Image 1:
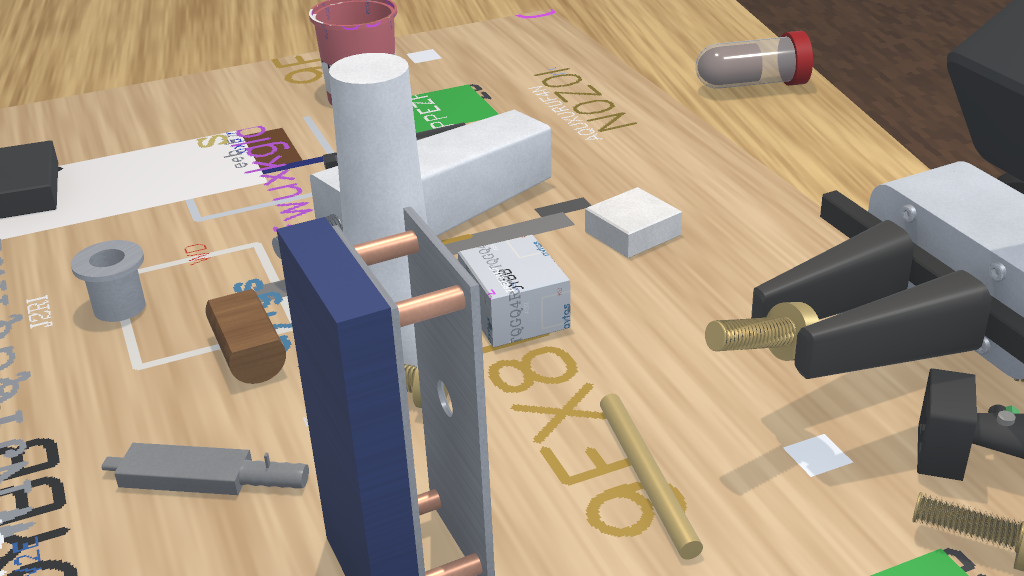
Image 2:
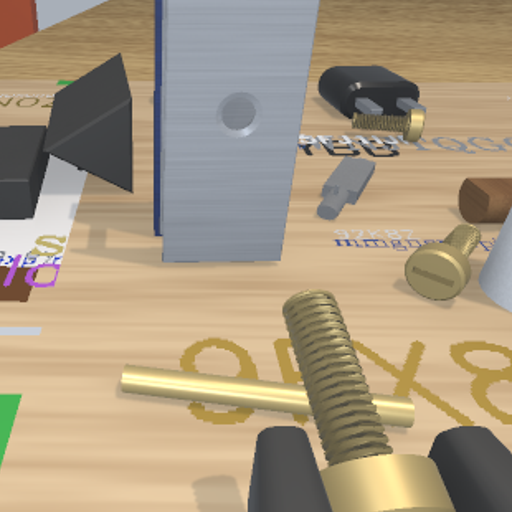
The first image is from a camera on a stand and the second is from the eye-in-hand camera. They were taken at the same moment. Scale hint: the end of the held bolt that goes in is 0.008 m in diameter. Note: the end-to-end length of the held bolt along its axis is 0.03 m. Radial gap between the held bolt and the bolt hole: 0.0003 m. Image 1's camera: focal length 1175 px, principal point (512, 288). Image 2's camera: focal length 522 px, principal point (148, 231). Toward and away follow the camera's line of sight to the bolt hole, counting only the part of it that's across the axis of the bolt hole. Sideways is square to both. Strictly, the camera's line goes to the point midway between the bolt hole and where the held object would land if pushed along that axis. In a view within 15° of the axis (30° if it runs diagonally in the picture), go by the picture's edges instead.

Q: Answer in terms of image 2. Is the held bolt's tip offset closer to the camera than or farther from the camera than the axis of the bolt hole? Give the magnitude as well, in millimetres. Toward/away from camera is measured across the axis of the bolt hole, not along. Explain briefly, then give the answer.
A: Image 2: tip at (308, 303), bolt hole at (239, 115)
Image 1: tip at (714, 336), bolt hole at (453, 395)
Let g be the gap along the axis, d the offset away from image 2's camera, and s the offset to the right in image 2
s ≈ -4.5 mm
In image 2 it looks 28.8 mm out along the axis: 0.36 g + 0.93 d + 0.04 s = 28.8
In image 1 it looks 66.4 mm out along the axis: 0.96 g - 0.26 d - 0.09 s = 66.4
Solving: g = 69.9 mm, d = 4.1 mm
Final answer: farther, 4.1 mm
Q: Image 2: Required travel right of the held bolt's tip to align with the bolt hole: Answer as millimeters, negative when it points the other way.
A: 4.5
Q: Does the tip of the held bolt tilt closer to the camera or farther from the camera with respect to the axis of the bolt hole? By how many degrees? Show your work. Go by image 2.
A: If it were straight, the held bolt would be seen about 42° from end-on
It's seen about 59° from end-on
Its tail end leans 59 - 42 = 17° farther from the camera, so its tip points closer to the camera
Final answer: closer, 17 deg
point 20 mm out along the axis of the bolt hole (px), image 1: (531, 370)
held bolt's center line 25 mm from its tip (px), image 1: (787, 331)
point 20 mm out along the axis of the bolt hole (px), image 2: (254, 143)
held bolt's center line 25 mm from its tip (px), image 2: (368, 484)
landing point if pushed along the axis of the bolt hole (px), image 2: (230, 137)
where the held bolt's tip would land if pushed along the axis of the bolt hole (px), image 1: (457, 420)
